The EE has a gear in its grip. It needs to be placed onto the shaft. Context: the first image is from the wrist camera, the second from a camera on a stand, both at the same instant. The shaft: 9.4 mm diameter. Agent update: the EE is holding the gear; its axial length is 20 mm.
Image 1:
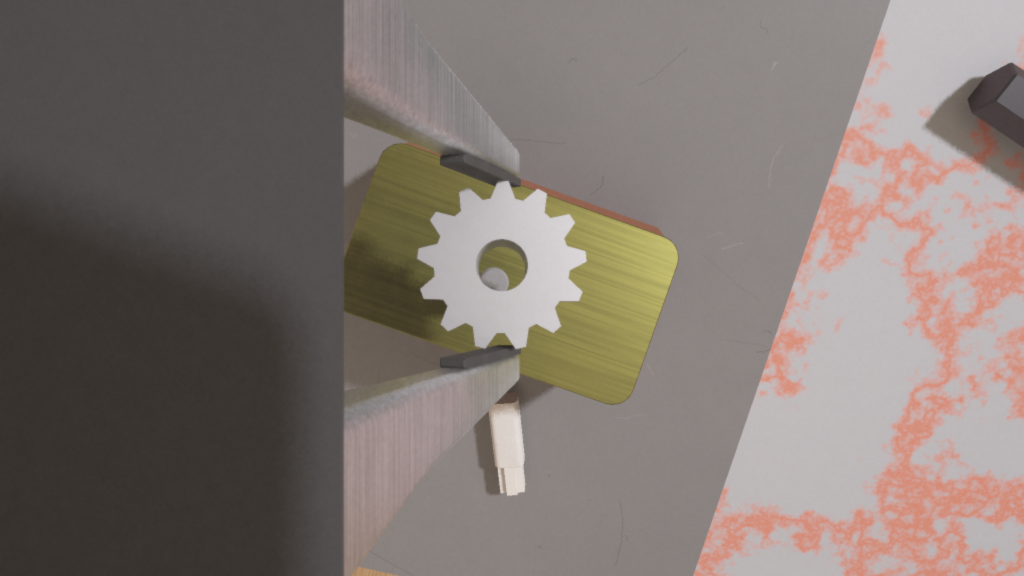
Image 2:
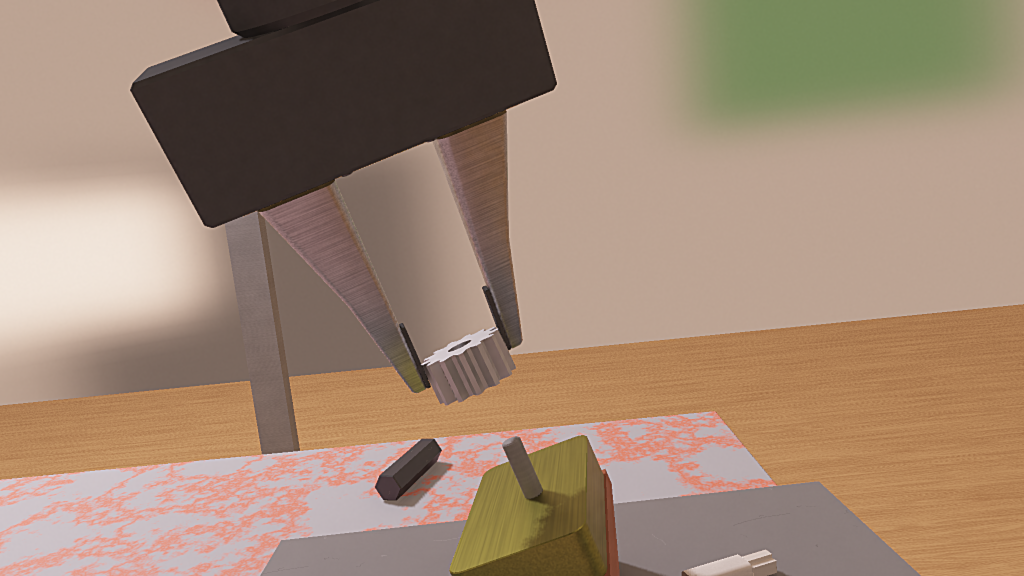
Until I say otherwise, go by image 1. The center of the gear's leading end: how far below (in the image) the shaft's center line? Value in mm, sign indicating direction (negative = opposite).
-3.1

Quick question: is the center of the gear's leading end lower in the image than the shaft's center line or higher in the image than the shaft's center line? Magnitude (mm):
3.1 mm higher

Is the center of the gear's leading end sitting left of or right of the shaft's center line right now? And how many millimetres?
2.1 mm right

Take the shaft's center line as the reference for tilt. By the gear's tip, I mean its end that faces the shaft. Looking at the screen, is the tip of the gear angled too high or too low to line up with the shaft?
Too low

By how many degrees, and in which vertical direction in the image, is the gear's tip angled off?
2° down
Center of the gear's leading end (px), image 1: [501, 269]
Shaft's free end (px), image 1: [493, 282]
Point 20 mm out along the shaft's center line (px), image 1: [493, 282]
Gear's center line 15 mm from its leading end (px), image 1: [501, 266]
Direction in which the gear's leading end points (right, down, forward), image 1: [-0.01, 0.03, 1.00]
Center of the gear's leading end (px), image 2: [477, 384]
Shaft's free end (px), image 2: [510, 440]
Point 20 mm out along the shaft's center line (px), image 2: [493, 401]
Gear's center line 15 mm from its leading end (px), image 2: [464, 355]
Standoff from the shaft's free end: 30.2 mm
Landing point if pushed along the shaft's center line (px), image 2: [503, 442]
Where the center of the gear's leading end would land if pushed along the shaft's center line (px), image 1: [500, 272]
